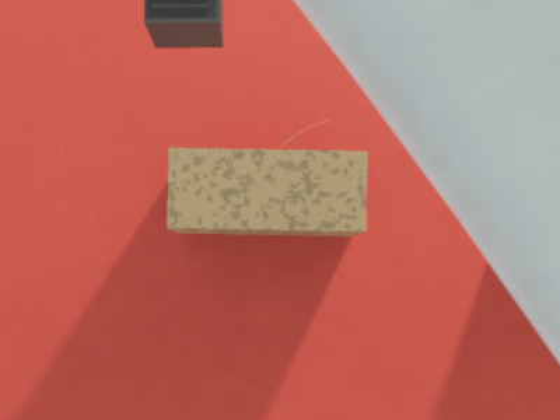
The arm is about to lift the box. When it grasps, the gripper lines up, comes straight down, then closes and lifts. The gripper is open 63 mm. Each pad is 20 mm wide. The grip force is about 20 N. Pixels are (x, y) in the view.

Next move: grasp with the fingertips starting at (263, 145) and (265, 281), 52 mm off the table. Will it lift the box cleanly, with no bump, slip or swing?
Yes
